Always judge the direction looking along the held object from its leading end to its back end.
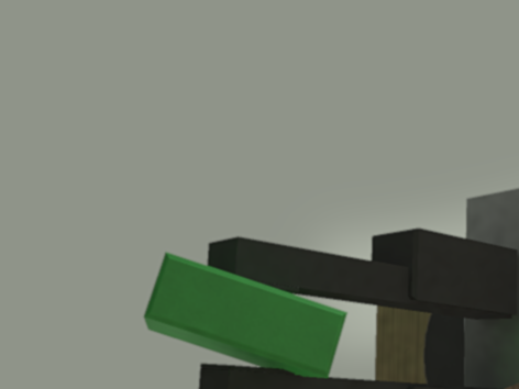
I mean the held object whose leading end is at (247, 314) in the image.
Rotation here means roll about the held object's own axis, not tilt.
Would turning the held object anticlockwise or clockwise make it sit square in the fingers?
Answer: anticlockwise
